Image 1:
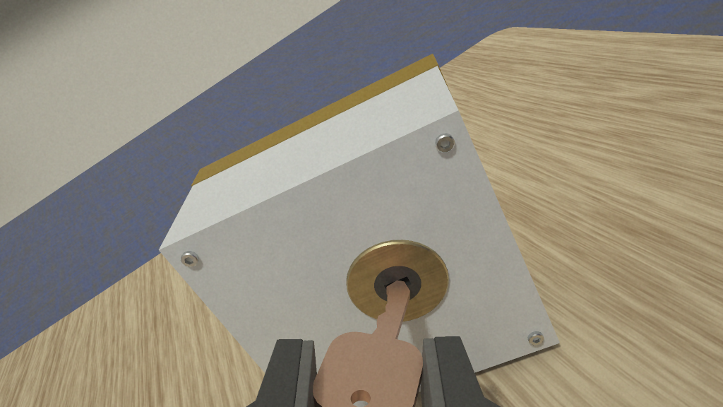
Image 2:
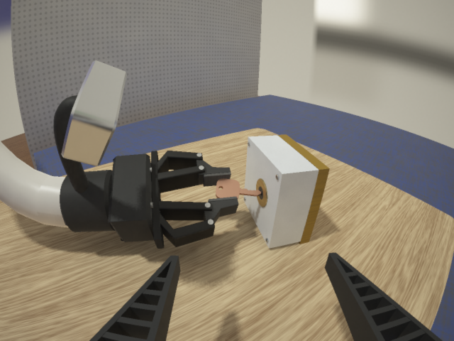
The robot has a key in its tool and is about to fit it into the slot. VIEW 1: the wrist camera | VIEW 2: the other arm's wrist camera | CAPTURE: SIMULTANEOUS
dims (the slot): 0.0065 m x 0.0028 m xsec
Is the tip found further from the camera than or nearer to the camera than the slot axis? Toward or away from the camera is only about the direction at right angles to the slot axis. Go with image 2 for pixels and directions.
Nearer
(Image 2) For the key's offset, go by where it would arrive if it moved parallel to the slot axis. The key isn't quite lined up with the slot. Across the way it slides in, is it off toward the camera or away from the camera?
toward
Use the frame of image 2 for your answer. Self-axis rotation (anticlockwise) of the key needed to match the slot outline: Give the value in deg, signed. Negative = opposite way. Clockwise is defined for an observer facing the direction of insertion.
26
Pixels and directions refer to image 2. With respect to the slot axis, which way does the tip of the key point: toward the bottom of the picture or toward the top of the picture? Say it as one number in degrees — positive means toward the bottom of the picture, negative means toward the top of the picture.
13
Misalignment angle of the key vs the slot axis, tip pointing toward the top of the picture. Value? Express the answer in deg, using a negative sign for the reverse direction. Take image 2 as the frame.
-13
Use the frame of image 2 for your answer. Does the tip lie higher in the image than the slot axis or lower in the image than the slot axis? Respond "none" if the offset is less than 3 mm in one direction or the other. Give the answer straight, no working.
none
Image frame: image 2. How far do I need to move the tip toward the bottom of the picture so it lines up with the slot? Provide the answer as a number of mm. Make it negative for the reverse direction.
0
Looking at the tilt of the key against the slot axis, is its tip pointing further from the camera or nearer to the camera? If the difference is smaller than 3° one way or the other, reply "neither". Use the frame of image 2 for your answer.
Nearer
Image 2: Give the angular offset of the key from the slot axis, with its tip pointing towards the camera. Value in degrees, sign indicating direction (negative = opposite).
12
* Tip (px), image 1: [400, 284]
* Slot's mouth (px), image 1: [397, 284]
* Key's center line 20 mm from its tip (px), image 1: [380, 343]
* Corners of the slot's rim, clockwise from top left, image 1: [383, 285], [406, 276], [411, 284], [388, 293]
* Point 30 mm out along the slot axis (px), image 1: [408, 377]
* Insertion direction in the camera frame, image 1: [-0.02, -0.51, 0.86]
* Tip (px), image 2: [260, 193]
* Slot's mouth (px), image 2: [260, 192]
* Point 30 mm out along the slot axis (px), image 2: [228, 196]
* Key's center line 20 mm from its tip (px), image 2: [238, 190]
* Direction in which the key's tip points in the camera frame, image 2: [0.99, 0.12, -0.01]
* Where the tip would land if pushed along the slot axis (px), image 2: [261, 193]
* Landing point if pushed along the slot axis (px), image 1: [400, 283]
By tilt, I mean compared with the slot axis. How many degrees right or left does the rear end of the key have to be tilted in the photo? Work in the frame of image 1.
17° right.
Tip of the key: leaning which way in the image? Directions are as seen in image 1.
Right
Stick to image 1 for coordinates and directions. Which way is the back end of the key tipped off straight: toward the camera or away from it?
The back end is tipped away from the camera.
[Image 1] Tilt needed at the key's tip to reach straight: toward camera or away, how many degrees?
Away, 2°
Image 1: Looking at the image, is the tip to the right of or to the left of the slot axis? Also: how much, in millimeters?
1 mm right
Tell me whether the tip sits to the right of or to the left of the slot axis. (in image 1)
Right
